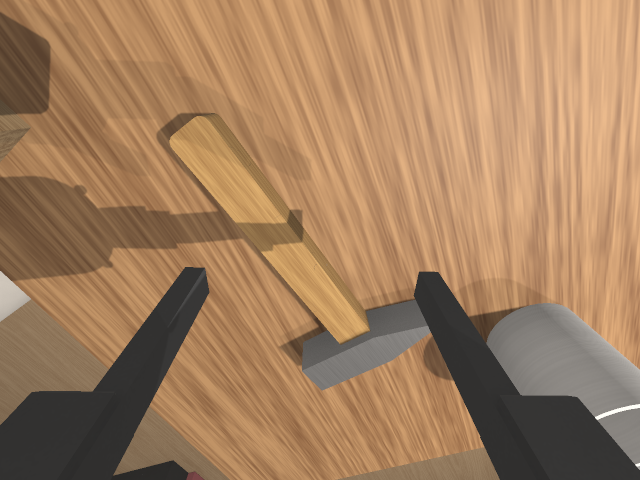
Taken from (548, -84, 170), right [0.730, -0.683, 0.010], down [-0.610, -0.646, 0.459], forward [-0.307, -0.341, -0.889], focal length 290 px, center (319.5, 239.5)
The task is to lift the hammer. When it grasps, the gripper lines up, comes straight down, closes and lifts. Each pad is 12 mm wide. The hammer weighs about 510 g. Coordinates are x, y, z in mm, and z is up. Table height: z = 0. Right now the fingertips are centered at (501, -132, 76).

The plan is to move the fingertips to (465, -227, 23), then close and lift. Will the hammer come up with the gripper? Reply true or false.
true

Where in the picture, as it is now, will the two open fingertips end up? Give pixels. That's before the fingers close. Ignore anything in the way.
(311, 345) and (427, 346)

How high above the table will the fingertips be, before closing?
23 mm

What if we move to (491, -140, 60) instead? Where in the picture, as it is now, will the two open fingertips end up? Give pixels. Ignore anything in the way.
(221, 281) and (399, 285)

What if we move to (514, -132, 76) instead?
(229, 259) and (446, 263)
